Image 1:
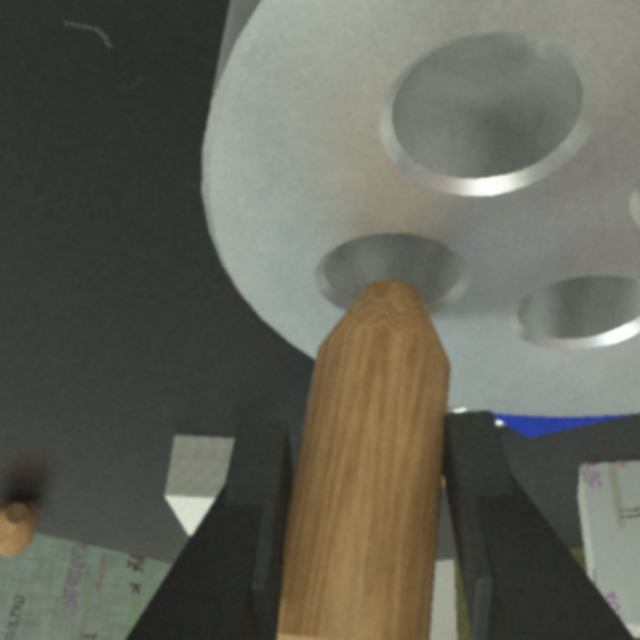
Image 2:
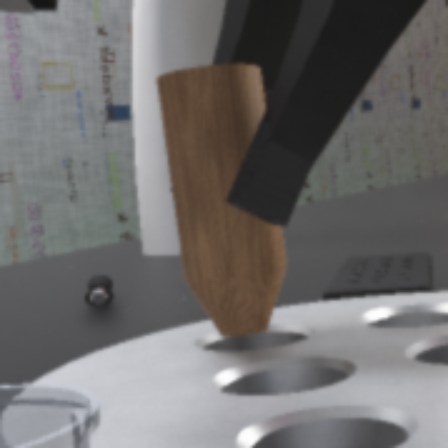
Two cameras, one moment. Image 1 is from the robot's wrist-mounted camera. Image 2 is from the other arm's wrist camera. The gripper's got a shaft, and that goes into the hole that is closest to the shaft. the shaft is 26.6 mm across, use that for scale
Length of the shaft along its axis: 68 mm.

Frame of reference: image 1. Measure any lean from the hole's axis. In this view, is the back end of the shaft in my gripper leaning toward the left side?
Yes
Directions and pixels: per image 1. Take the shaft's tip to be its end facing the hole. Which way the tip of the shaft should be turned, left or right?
It should be turned to the left.
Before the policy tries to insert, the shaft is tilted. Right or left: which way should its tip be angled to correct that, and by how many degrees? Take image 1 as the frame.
Left, 6.1 degrees
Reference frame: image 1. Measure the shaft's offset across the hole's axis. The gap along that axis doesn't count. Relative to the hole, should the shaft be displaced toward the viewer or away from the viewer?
Toward the viewer
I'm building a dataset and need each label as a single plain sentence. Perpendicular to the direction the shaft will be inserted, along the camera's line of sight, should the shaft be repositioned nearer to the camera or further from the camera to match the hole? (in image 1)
It should be repositioned nearer to the camera.
